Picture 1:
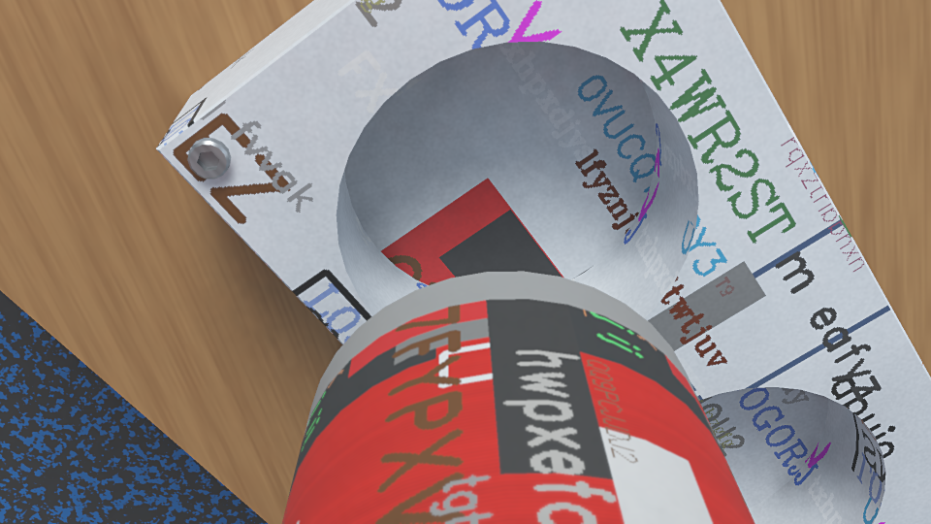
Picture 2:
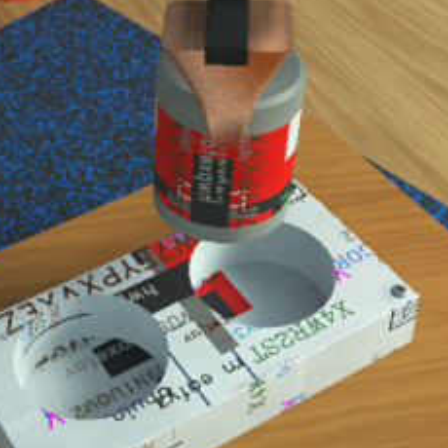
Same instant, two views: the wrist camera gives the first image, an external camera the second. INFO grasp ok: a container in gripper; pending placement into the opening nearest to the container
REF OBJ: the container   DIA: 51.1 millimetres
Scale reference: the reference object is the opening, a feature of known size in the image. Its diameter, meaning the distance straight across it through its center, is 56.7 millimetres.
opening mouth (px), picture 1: (519,222)
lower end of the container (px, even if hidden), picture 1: (502,437)
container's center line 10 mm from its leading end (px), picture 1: (506,486)
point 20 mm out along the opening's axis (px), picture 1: (538,285)
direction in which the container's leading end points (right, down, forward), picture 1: [-0.02, -0.41, 0.91]
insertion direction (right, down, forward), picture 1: [-0.08, -0.46, 0.89]
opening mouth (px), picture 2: (262,270)
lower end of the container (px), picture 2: (220,200)
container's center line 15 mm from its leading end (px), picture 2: (222,169)
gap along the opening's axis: 31.2 mm
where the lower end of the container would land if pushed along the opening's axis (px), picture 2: (219,257)
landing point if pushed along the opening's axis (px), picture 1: (481,316)
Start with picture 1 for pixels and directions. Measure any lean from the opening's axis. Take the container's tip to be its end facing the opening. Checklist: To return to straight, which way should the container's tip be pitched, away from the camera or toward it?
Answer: The tip should be pitched 3.6° toward the camera.
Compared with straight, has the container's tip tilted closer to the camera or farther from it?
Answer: Farther from the camera.
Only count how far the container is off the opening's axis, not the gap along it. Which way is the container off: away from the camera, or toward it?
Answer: away
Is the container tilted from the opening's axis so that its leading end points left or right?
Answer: right
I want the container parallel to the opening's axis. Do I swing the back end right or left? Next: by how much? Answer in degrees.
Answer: right, 2.6°
